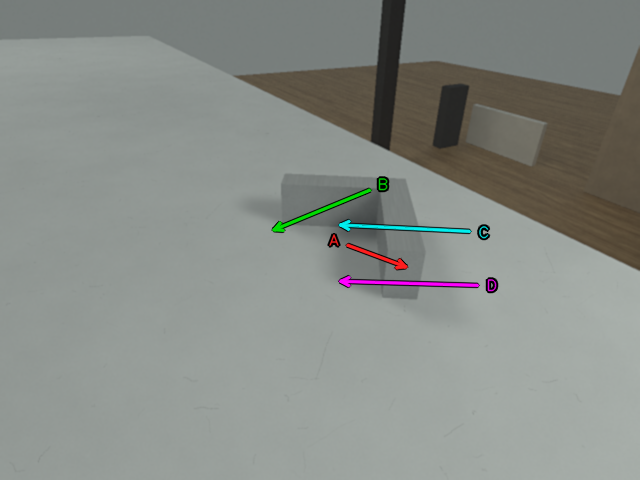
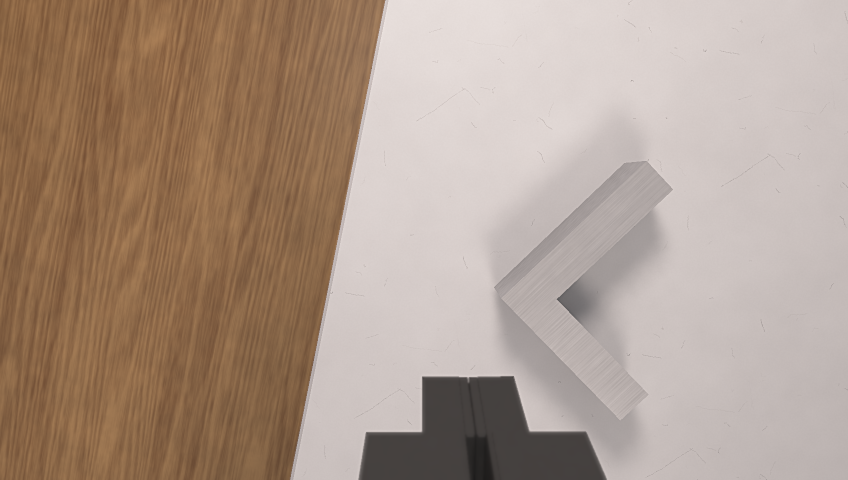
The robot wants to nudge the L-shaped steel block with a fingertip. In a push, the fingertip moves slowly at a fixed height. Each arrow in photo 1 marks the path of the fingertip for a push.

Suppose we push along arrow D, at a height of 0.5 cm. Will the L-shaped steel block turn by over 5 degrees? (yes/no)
yes

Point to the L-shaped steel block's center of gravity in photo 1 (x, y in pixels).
(366, 217)
